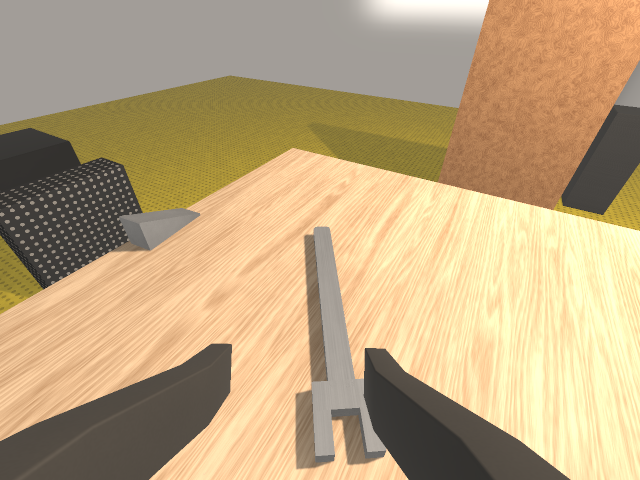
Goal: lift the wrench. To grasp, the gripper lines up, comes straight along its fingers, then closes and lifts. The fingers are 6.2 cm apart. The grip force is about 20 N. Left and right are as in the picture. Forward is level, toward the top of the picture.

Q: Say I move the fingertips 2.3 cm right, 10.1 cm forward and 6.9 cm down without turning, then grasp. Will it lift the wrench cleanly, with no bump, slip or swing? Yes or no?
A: Yes
